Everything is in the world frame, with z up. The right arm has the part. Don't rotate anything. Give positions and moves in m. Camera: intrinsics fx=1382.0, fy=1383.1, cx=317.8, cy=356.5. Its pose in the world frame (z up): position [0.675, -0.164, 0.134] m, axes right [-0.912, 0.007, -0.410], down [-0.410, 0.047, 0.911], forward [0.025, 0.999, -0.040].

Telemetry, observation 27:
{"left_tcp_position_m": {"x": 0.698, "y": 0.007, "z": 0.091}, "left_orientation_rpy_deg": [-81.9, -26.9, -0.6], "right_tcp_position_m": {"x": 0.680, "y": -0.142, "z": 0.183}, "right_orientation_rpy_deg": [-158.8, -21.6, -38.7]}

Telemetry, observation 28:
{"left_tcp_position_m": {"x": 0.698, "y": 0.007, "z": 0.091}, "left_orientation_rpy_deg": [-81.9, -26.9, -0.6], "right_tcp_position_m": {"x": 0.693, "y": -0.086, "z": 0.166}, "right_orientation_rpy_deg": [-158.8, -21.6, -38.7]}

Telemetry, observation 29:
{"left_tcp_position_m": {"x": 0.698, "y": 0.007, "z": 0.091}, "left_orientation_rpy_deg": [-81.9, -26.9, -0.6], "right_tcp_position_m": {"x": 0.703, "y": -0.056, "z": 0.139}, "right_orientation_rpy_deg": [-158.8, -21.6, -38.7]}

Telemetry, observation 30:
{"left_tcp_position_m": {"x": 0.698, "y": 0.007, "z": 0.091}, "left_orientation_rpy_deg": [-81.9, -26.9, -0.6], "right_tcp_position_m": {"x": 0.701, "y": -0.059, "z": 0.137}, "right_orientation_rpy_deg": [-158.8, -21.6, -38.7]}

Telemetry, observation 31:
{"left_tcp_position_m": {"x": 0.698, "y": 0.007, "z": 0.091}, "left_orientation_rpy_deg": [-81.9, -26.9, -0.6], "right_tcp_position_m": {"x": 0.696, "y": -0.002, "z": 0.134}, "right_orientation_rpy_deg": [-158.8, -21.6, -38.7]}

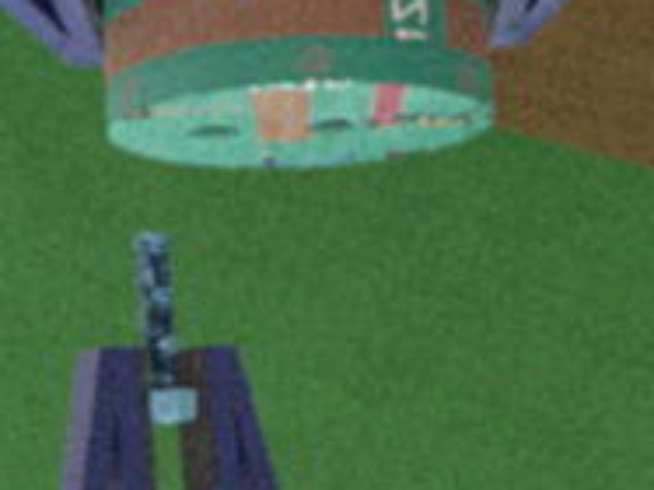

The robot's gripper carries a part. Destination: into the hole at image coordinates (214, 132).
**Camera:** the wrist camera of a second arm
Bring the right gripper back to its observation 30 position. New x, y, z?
{"x": 0.701, "y": -0.059, "z": 0.137}
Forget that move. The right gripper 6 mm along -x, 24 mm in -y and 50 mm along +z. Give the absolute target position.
{"x": 0.690, "y": -0.026, "z": 0.184}
